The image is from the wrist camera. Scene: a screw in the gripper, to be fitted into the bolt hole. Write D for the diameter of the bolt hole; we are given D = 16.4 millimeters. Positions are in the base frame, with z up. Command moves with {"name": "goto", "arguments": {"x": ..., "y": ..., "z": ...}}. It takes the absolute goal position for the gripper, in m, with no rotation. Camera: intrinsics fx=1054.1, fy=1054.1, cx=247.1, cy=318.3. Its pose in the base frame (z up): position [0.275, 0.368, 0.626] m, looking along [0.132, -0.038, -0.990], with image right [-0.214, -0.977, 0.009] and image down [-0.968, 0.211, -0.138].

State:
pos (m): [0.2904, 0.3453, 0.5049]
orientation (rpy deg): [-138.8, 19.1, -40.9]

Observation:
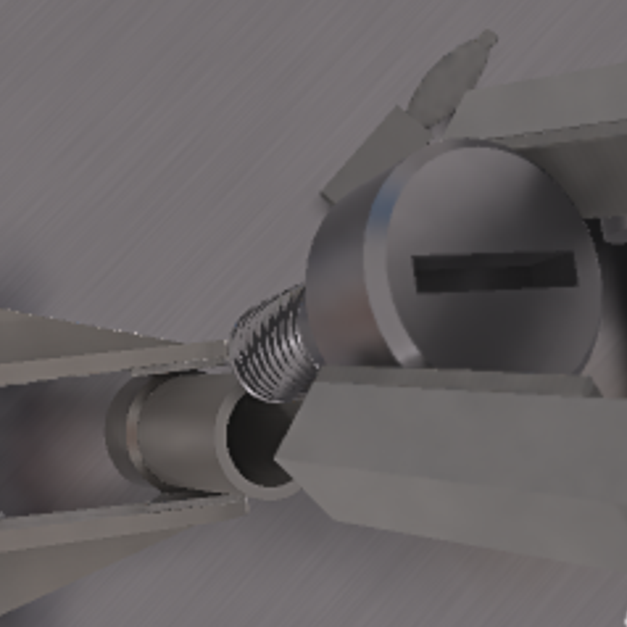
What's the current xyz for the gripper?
[0.2904, 0.3453, 0.5049]

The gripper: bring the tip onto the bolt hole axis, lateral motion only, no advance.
{"name": "goto", "arguments": {"x": 0.2776, "y": 0.3453, "z": 0.5027}}
